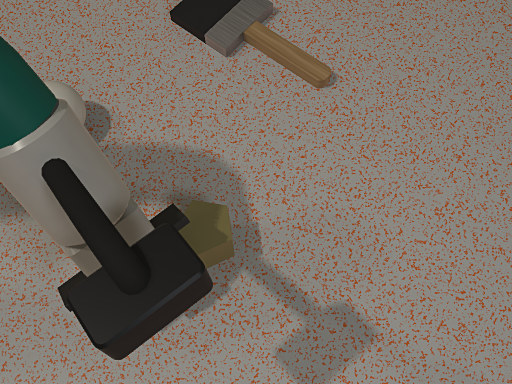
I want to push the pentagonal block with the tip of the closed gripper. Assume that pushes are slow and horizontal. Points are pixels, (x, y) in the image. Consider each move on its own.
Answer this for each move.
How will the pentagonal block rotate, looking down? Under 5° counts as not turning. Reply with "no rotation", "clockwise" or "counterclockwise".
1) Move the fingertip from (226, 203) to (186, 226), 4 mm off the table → counterclockwise
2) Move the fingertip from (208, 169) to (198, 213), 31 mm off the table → counterclockwise
